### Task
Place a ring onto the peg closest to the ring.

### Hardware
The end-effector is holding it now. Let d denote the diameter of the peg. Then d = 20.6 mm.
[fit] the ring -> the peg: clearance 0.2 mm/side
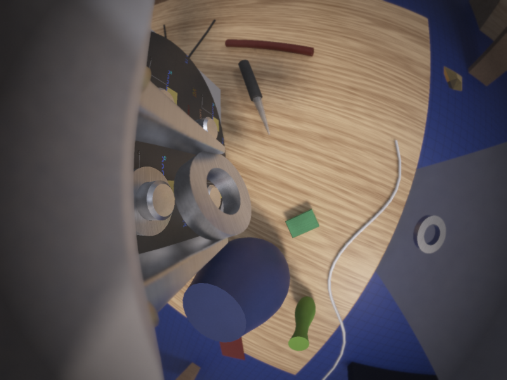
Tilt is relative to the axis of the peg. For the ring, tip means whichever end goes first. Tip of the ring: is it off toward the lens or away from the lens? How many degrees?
Away from the lens, 9.9°
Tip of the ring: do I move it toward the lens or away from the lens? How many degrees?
Toward the lens, 9.9°
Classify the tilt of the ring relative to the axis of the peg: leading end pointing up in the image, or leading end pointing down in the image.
Down
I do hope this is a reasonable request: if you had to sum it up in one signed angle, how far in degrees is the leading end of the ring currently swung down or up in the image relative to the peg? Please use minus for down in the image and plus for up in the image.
-17.2°
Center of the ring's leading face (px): [207, 199]
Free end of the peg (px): [164, 200]
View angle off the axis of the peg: 45.6°
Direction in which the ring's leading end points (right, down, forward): [-0.81, 0.37, 0.45]
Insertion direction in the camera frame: [-0.94, 0.08, 0.32]
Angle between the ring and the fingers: 80.3°
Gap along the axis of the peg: 25.7 mm
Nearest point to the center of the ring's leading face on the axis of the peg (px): [206, 197]
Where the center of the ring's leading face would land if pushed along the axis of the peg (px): [165, 202]
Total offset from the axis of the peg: 1.5 mm
